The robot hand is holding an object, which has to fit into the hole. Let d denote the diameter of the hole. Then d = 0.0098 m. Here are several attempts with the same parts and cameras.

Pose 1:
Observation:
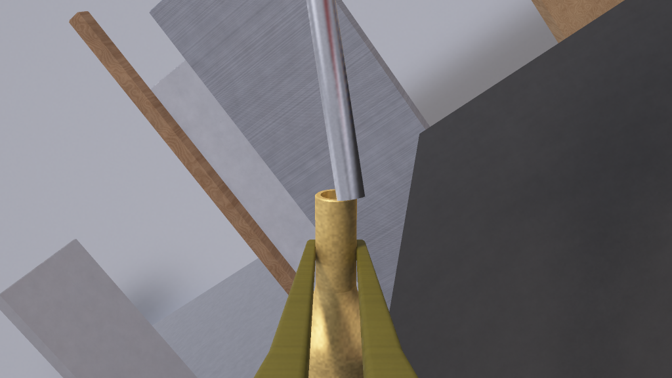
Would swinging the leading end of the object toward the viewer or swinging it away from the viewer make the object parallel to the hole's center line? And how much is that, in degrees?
away, 12°

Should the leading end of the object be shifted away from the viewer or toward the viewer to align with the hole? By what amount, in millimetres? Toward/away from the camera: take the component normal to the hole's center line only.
away, 10.2 mm

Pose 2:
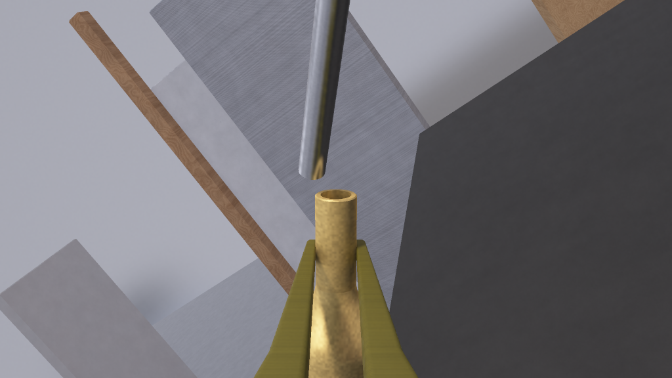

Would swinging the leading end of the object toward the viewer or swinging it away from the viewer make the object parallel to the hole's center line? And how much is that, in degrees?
toward, 29°

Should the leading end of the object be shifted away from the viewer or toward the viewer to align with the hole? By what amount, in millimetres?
toward, 1.8 mm

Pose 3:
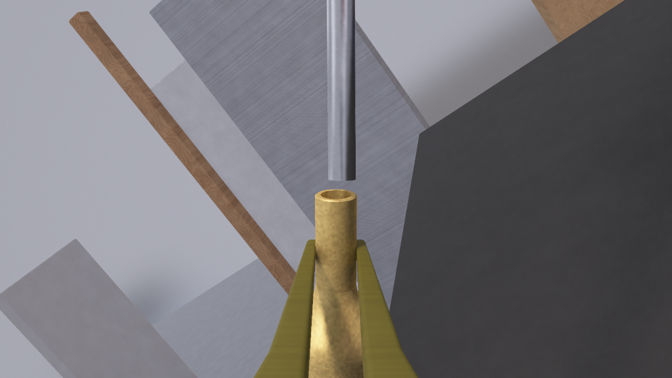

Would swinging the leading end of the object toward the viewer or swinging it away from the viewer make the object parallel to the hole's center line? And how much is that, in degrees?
away, 9°

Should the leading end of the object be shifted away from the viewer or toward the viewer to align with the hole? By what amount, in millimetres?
away, 2.0 mm

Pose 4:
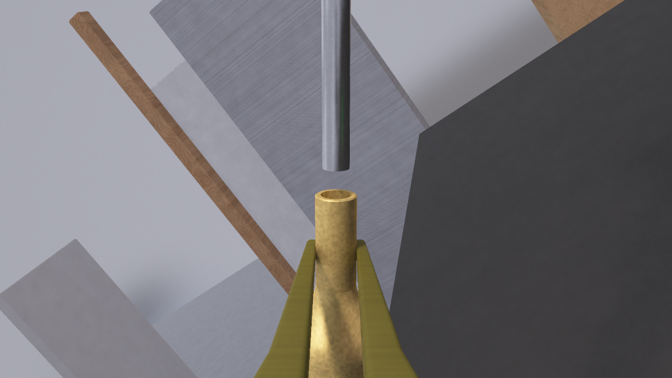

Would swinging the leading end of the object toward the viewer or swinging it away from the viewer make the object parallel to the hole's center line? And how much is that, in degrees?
0°

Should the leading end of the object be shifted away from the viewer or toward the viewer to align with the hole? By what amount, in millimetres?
0.0 mm

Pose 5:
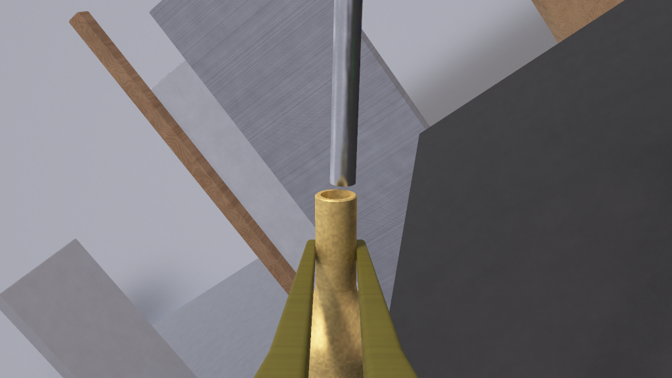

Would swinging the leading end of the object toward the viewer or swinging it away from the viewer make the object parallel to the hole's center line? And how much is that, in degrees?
toward, 4°

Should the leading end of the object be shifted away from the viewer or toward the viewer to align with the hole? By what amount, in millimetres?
toward, 8.6 mm

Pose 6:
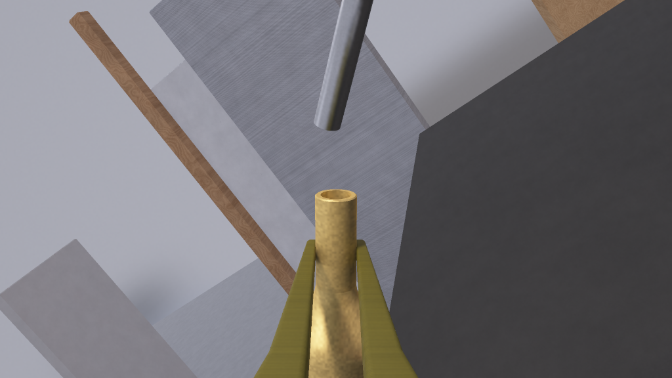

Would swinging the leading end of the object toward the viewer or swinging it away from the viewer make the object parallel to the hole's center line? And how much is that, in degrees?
toward, 17°

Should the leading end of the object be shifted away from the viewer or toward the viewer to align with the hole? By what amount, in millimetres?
toward, 3.3 mm
